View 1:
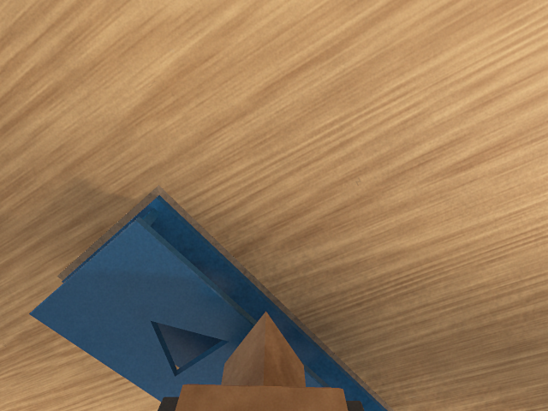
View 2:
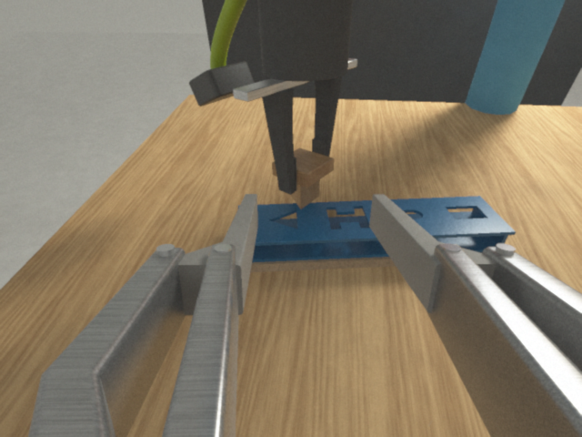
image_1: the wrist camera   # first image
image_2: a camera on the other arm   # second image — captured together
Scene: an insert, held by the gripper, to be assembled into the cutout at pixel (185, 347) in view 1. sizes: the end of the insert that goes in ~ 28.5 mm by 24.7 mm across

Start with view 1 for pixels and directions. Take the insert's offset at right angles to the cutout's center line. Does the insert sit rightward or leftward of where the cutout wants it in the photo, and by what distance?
Rightward, 28.1 mm
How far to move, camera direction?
9.7 mm away from the camera.
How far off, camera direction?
9.7 mm too close to the camera.
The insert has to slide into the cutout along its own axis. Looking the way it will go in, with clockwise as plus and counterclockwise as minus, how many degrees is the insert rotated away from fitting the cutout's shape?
+42°
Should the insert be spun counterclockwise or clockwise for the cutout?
Counterclockwise
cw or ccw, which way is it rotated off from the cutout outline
cw
